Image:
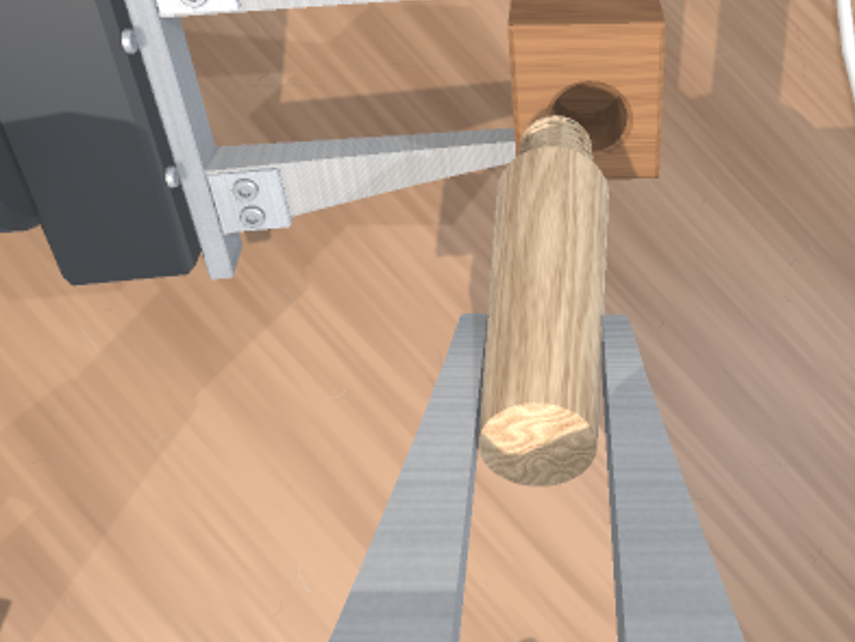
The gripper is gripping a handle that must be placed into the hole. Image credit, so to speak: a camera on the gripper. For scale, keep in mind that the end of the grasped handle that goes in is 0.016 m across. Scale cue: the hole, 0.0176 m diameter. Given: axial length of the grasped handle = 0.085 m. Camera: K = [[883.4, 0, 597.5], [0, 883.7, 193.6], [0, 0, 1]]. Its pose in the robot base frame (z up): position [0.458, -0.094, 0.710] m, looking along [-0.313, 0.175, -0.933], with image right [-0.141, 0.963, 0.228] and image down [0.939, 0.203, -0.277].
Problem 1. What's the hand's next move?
Move the handle 7.5 mm right and 1.1 mm to the near side. Then guide it straight in.

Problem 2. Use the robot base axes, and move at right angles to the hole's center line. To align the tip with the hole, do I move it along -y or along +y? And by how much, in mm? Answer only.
+y, 6.9 mm

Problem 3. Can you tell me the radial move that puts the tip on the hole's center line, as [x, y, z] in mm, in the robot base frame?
[-2.0, 6.9, 2.4]

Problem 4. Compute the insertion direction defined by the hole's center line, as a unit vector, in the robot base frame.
[-0.77, 0.00, -0.64]

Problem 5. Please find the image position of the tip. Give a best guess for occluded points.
[555, 146]

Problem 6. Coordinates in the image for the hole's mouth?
[588, 121]

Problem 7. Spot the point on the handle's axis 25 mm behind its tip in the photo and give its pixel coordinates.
[552, 208]

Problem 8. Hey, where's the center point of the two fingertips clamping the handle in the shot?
[544, 327]

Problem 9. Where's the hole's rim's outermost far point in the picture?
[589, 154]

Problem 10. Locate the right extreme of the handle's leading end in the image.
[589, 146]

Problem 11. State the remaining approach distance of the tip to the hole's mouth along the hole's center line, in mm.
9.0 mm

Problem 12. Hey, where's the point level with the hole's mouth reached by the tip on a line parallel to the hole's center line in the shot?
[555, 126]

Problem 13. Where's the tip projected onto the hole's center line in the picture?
[590, 141]

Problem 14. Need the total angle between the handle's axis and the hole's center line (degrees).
2.1°
